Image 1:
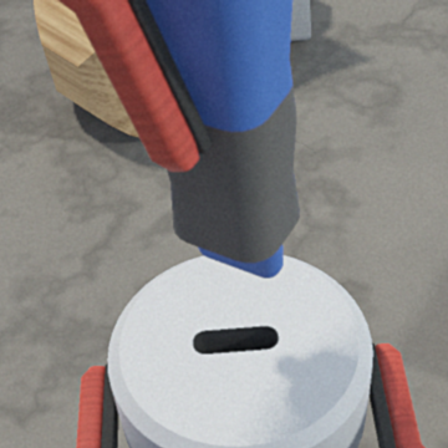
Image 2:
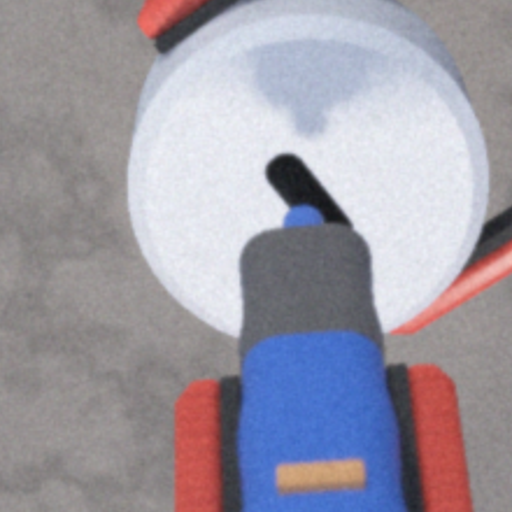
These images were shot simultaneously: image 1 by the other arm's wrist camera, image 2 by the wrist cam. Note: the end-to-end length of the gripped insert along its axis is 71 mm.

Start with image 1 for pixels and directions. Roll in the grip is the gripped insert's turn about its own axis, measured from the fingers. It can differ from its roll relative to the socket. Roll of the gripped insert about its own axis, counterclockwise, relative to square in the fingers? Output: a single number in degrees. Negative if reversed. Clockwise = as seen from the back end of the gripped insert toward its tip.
0.0

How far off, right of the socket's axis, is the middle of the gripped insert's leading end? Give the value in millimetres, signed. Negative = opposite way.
1

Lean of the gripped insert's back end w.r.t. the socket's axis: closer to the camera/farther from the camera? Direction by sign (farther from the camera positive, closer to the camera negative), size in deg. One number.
1.2

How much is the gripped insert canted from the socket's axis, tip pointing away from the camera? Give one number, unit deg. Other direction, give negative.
-1.2

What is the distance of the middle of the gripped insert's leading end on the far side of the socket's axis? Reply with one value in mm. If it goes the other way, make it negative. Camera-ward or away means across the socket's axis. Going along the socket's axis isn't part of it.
0

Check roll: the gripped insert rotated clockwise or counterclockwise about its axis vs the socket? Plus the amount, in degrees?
clockwise, 32.8°
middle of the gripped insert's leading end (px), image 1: [240, 258]
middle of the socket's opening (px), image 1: [235, 340]
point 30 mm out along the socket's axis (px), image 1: [222, 180]
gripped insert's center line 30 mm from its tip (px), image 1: [218, 51]
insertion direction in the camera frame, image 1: [0.06, 0.62, 0.79]
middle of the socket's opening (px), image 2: [309, 201]
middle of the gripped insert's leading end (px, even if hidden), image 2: [305, 260]
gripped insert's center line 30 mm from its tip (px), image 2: [317, 435]
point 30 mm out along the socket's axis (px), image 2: [322, 337]
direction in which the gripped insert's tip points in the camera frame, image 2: [-0.02, -0.47, 0.88]
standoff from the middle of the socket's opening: 17 mm
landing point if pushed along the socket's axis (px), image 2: [299, 191]
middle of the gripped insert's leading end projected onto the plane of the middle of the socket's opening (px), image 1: [246, 338]
